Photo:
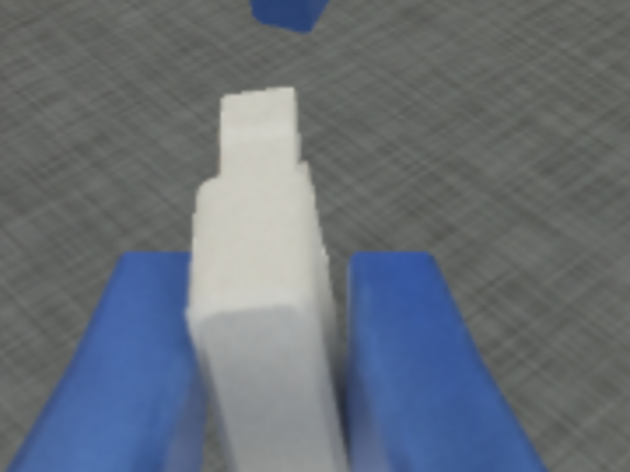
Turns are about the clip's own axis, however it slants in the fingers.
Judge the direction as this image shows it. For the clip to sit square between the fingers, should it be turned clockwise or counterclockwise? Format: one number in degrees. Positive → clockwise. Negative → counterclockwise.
10

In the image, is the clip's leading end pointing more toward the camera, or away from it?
Away
